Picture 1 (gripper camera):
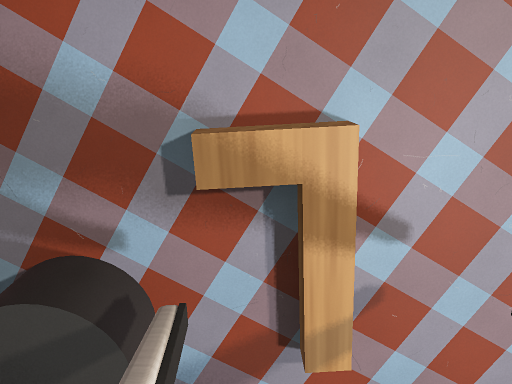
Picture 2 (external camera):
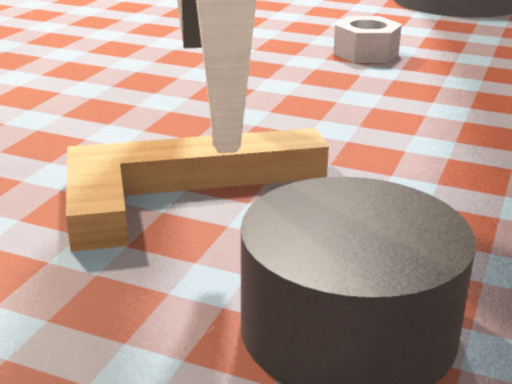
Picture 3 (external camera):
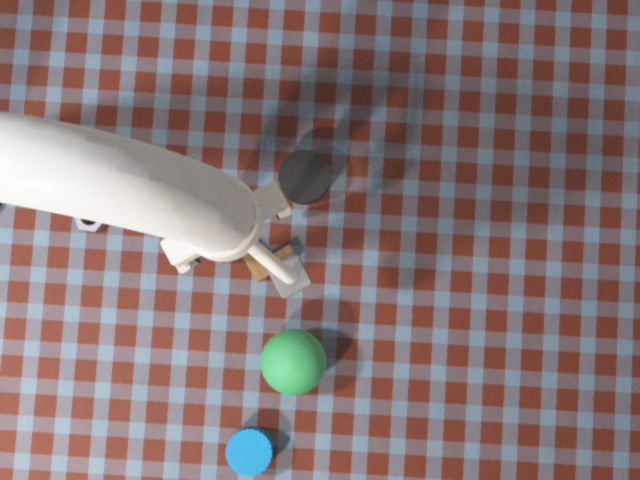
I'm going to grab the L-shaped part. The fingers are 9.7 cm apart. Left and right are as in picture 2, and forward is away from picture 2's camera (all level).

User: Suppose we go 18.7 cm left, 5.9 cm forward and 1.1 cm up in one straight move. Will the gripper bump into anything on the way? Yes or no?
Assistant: Yes
